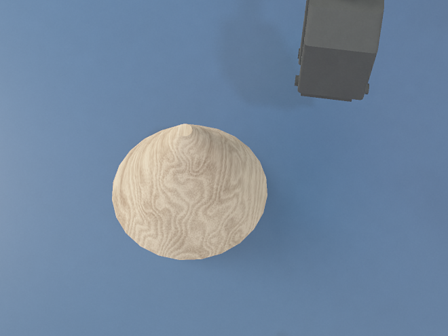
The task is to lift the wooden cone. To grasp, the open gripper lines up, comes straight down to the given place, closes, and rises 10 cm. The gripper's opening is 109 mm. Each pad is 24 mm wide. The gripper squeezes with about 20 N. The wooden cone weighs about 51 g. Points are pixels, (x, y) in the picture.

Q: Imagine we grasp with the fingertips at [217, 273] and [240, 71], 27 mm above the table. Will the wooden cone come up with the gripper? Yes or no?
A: No
